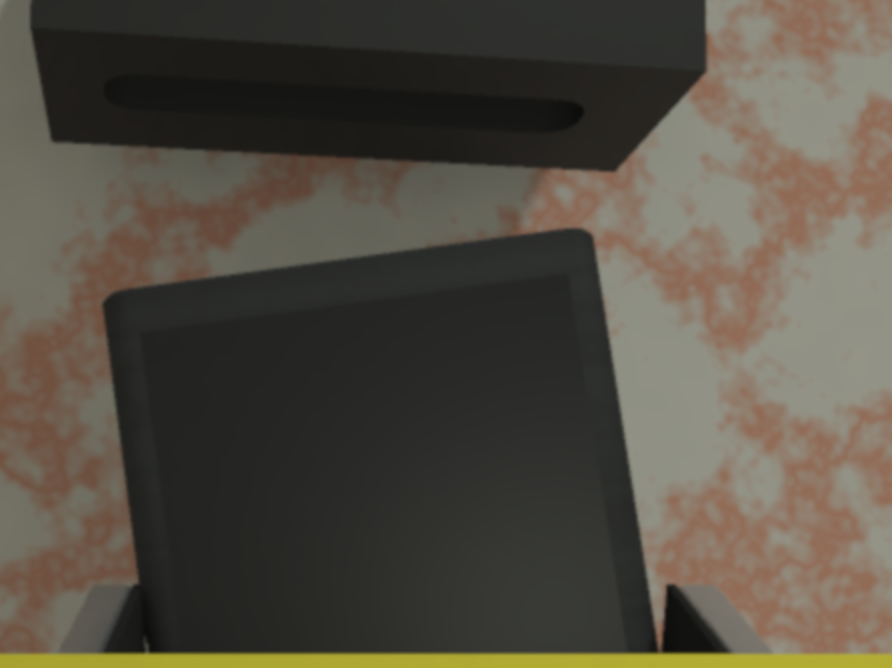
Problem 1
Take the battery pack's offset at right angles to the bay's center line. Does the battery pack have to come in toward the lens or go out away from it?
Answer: out
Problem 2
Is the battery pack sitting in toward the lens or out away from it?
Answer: in
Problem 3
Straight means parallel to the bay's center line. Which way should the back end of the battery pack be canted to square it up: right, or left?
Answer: It should be canted left.
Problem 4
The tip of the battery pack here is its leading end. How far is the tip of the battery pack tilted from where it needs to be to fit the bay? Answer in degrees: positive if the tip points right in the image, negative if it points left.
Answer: -8°
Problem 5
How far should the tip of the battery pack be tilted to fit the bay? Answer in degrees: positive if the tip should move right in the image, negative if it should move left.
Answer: +8°
